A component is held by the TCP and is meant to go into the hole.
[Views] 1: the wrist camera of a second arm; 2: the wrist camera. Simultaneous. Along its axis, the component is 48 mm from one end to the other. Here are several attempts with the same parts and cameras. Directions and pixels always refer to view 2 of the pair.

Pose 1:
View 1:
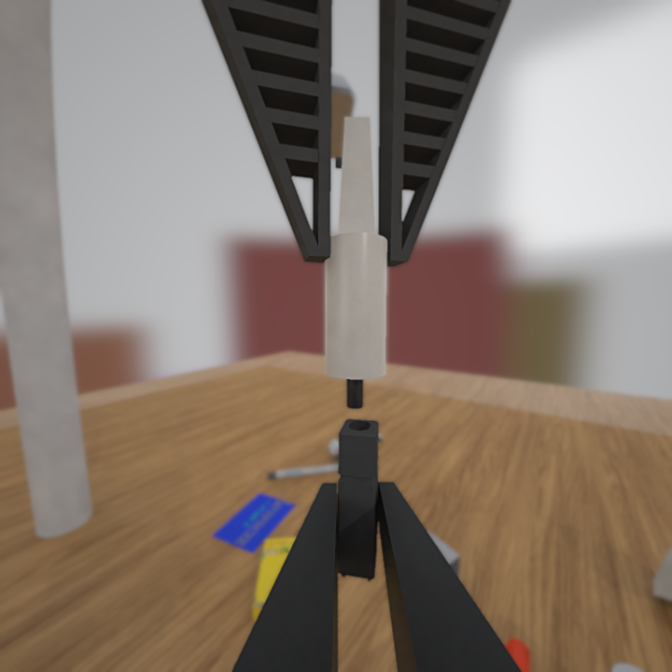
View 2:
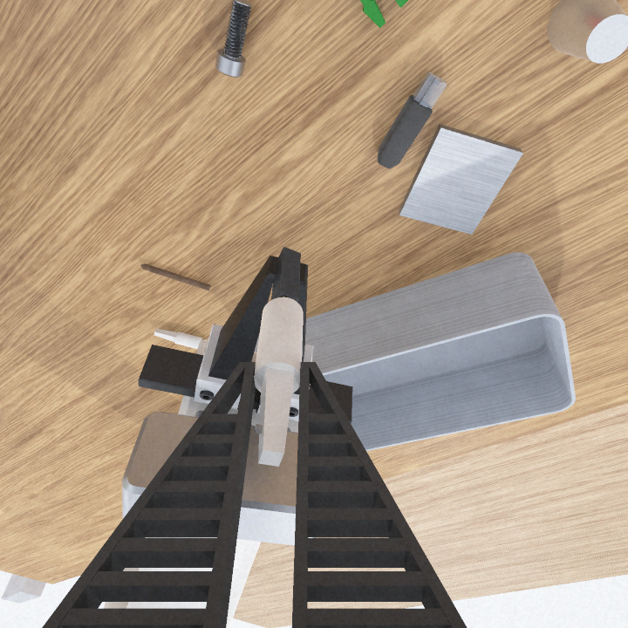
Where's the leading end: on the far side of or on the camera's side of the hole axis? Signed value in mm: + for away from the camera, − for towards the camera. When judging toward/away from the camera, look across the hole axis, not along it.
-3.1

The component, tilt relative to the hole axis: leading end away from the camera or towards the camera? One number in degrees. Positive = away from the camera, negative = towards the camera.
0

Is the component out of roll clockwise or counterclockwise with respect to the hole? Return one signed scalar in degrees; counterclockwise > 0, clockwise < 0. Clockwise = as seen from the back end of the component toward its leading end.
10

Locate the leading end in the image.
x=283, y=300

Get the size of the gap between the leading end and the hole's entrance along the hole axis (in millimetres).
2.4 mm

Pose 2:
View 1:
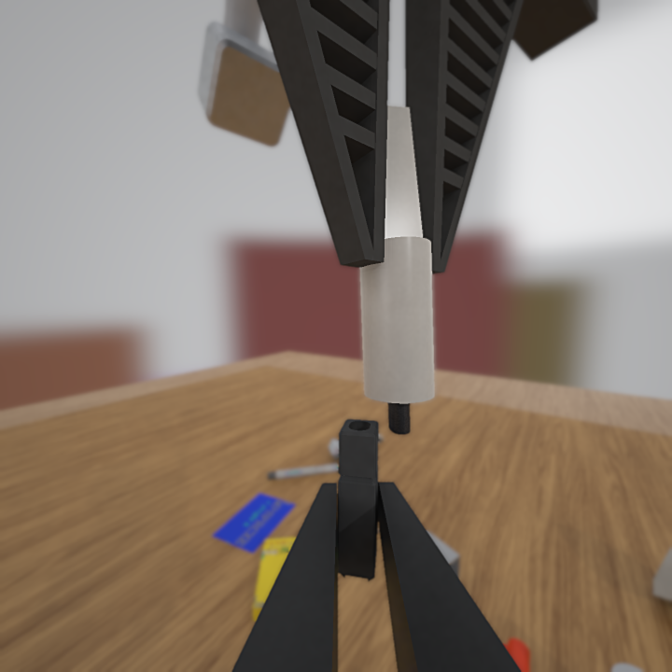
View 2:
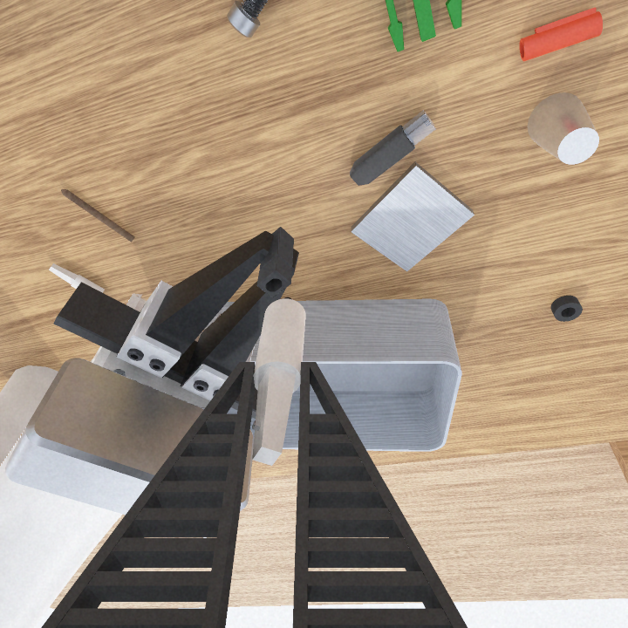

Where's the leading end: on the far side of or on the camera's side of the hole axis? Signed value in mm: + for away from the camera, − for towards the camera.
5.4

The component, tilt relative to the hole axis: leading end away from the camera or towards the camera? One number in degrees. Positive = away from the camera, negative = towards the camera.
1

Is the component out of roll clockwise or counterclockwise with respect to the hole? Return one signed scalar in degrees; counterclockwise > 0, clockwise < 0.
22

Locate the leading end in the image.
x=286, y=302

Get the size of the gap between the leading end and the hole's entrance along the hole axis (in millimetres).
0.2 mm

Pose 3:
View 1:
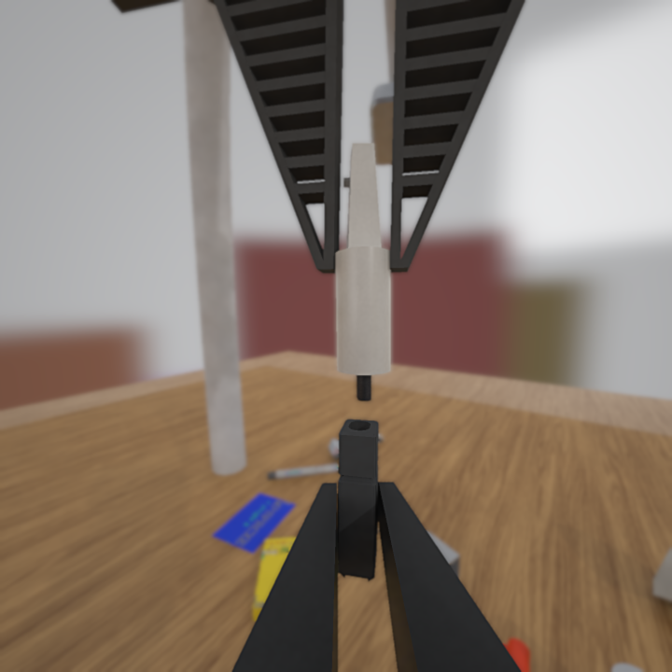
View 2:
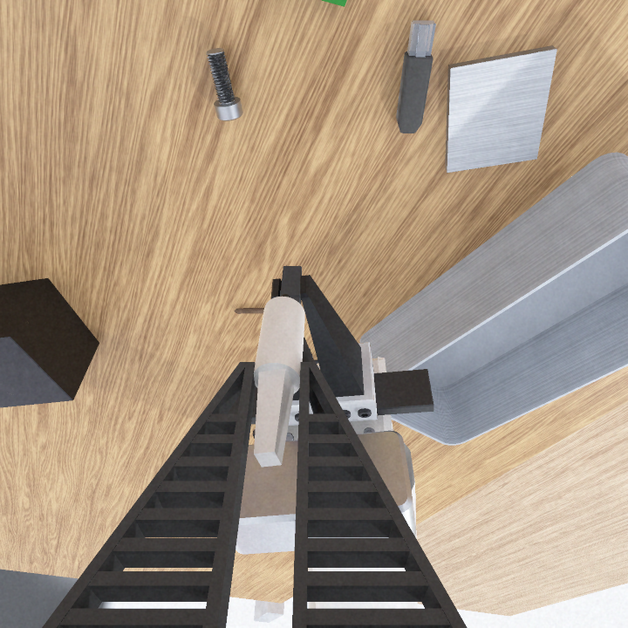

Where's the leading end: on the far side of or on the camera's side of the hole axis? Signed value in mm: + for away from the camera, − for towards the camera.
-9.8

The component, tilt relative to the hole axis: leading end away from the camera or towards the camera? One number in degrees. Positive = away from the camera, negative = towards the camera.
-1

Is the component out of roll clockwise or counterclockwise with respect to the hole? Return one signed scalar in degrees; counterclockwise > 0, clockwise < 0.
13

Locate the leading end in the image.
x=286, y=299

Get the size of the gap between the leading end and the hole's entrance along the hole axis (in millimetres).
2.0 mm

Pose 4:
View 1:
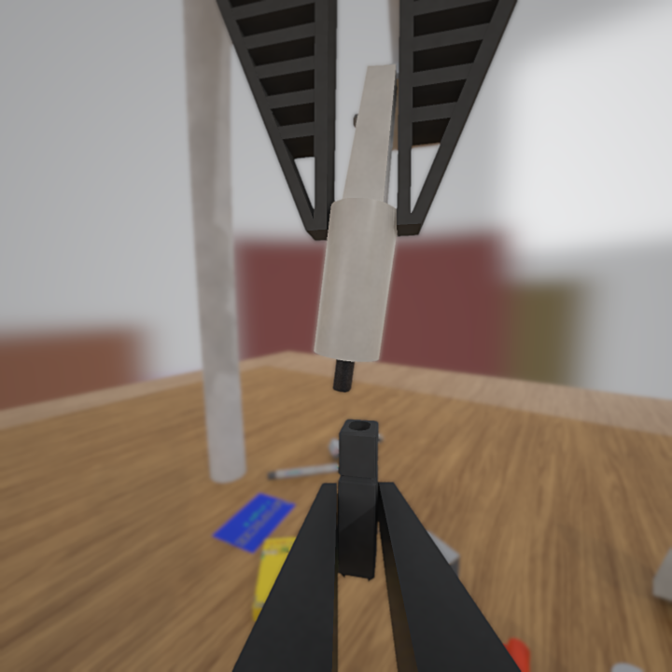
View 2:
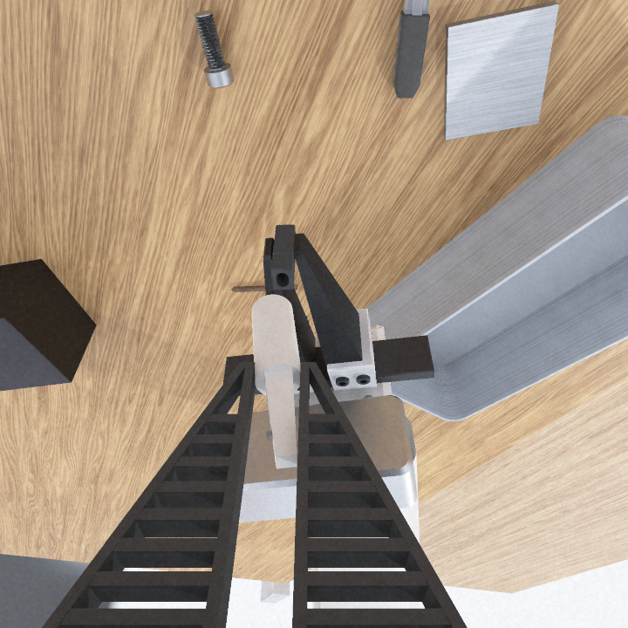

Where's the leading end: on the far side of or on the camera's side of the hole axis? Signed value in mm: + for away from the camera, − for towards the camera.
1.2

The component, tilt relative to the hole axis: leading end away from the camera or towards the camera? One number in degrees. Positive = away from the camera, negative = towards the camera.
-1

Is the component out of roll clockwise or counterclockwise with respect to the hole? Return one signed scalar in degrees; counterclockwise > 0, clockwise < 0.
-2

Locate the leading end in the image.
x=270, y=296

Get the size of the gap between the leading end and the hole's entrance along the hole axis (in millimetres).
6.1 mm

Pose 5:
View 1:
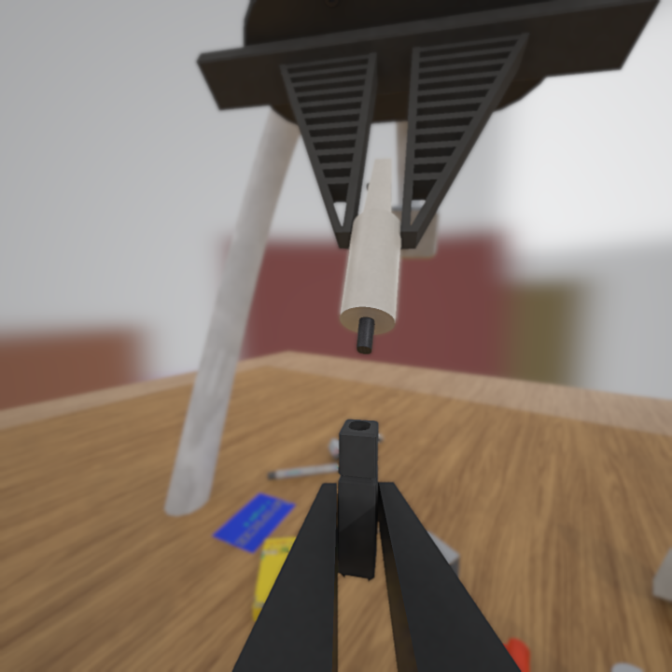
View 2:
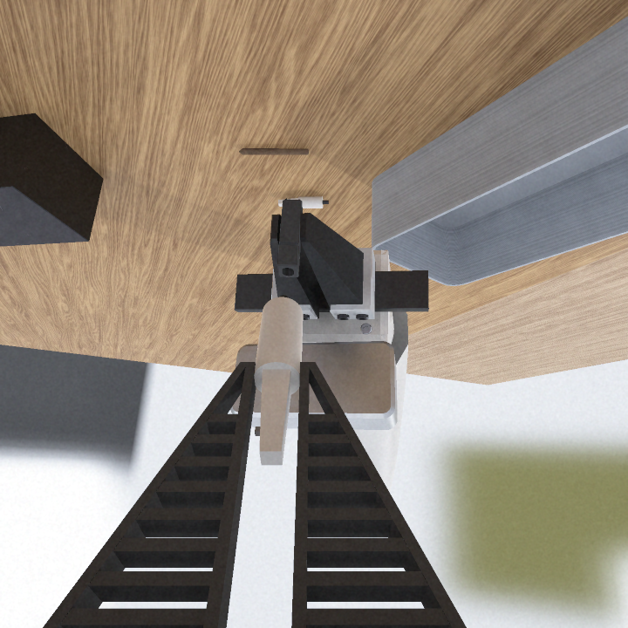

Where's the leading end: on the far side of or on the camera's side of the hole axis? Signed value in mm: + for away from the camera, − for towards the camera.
-5.5

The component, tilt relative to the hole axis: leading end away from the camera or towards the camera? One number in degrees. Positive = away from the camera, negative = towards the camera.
26

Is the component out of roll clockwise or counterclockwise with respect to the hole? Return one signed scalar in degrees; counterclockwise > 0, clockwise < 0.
0

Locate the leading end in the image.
x=283, y=300

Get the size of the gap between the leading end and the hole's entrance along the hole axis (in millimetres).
12.0 mm

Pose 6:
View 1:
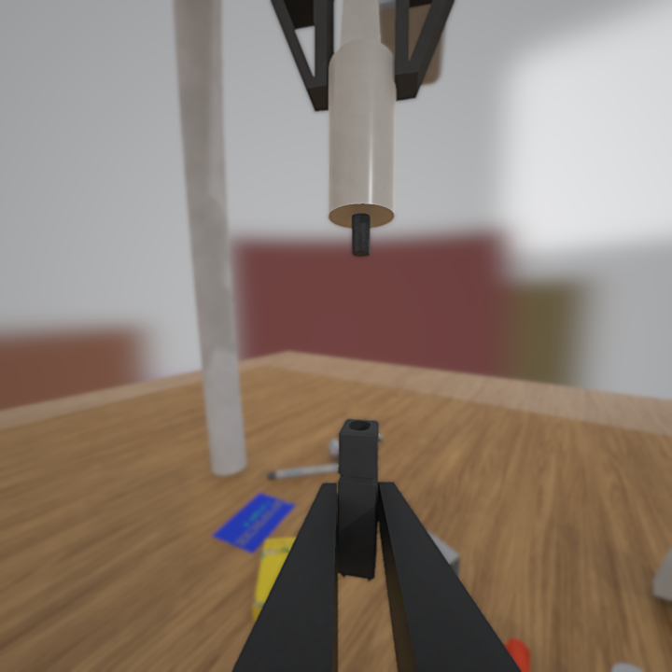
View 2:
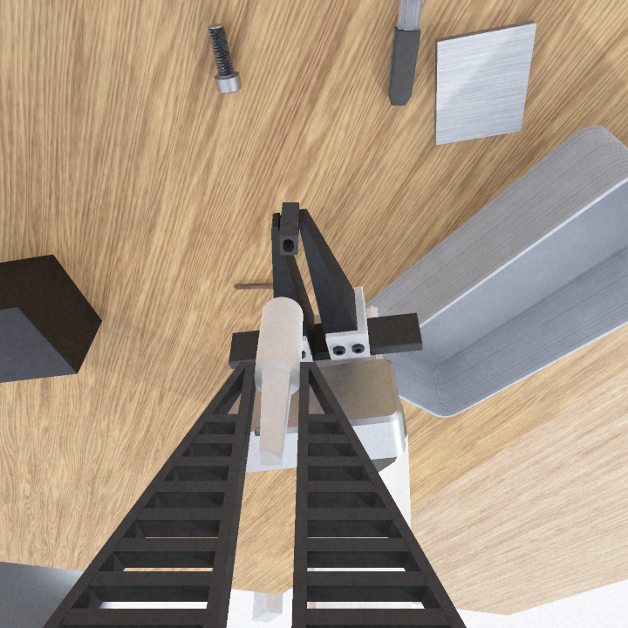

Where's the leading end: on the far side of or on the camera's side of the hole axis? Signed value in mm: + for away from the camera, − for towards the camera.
0.0

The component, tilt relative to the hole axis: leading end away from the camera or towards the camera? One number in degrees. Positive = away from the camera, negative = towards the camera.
0

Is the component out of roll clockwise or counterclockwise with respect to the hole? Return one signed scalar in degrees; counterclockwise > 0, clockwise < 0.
0

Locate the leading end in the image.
x=283, y=300

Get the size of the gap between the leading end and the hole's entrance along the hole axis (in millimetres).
28.1 mm
